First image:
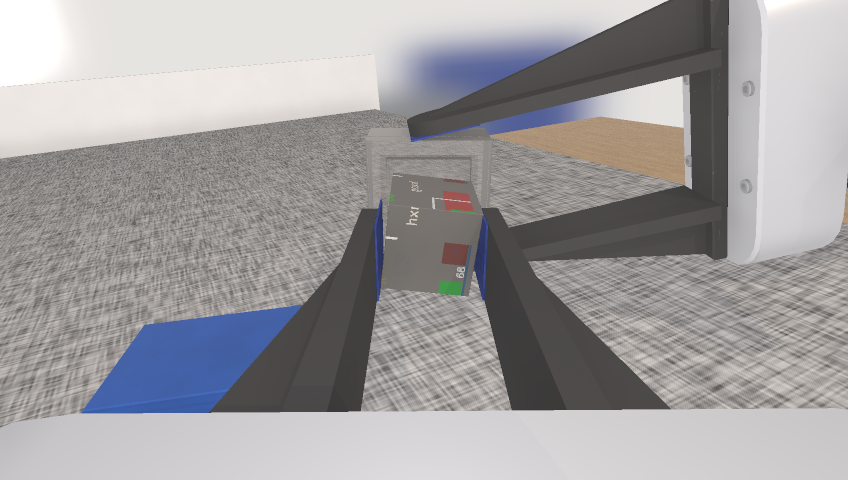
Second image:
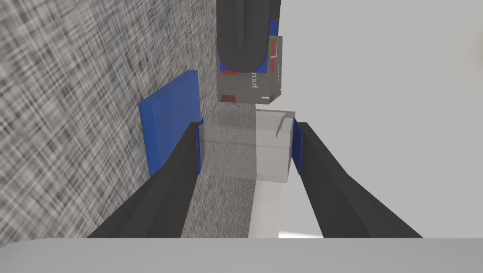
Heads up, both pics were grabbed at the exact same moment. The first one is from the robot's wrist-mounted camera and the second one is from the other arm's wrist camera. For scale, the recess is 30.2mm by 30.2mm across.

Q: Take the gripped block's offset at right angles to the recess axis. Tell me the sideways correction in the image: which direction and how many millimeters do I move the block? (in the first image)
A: Right, 1 mm

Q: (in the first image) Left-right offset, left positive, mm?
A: 1 mm

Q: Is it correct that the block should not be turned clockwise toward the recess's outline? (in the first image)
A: Yes

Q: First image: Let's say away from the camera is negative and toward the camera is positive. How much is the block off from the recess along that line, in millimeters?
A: -1 mm

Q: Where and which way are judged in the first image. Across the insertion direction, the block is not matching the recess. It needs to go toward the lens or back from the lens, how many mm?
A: Toward the lens, 1 mm.

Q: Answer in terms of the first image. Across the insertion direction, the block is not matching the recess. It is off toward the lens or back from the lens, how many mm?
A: Back from the lens, 1 mm.

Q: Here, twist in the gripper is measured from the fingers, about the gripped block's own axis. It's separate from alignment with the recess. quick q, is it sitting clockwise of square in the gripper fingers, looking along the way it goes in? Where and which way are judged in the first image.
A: yes

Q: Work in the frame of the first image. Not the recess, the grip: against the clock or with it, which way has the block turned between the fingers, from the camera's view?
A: with
